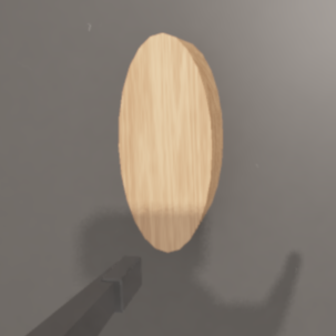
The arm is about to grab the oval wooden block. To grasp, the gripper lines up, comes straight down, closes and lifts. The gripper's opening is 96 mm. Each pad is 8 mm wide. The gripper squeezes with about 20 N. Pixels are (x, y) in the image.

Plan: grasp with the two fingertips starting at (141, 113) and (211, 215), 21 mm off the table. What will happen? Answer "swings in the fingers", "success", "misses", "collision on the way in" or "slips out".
collision on the way in
